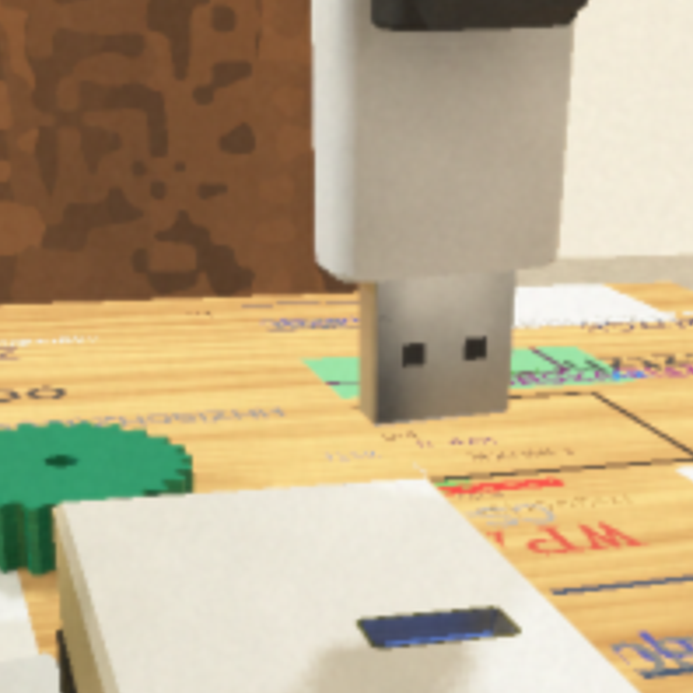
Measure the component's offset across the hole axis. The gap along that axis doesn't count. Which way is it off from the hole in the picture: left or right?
Left

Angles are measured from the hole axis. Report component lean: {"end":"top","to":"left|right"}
{"end":"top","to":"left"}

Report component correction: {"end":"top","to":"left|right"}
{"end":"top","to":"right"}

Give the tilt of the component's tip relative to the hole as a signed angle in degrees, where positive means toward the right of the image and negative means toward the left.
+3°

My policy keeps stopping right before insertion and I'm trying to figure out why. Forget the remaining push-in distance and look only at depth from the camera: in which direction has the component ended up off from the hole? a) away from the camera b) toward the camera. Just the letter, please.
a

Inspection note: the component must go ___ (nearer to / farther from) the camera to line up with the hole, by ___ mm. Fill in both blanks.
Nearer to, 8.9 mm

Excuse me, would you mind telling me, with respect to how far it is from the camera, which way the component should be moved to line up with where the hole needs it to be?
Nearer the camera
